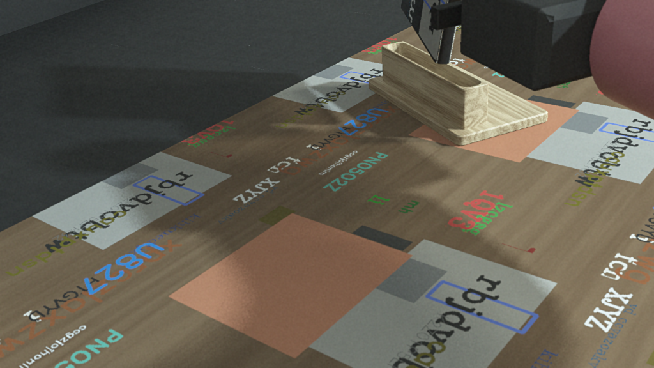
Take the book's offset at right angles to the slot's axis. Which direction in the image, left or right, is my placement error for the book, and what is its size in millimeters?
Left, 4.2 mm
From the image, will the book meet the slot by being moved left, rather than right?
No
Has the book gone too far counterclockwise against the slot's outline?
No
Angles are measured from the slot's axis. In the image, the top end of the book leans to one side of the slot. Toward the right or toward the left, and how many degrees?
Toward the right, 9°
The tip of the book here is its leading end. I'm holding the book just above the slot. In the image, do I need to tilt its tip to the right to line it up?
Yes
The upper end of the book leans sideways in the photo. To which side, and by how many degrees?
Right, 9°
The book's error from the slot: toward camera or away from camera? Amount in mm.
Away from camera, 12.3 mm.
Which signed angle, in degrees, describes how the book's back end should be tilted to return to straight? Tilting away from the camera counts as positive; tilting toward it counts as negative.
+5°
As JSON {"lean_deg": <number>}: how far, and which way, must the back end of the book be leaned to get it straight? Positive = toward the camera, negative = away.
{"lean_deg": -5}
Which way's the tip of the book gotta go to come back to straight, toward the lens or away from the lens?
Toward
